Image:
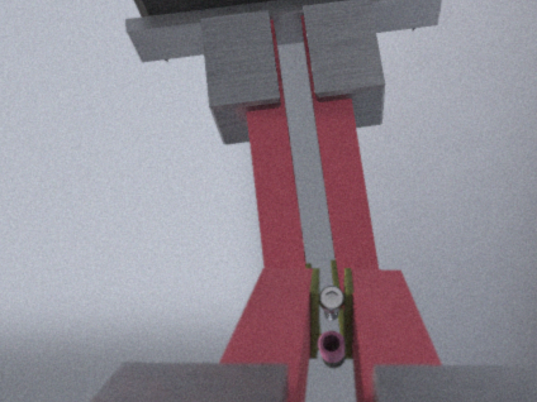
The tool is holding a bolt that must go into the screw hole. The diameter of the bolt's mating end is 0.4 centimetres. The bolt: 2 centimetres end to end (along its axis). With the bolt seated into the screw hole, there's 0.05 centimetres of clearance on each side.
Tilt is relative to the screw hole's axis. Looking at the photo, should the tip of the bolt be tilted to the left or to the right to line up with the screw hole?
To the right.
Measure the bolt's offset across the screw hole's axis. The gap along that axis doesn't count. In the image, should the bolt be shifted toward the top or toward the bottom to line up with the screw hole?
Toward the bottom
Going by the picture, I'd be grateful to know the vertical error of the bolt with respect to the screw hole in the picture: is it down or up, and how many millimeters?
Up, 7 mm
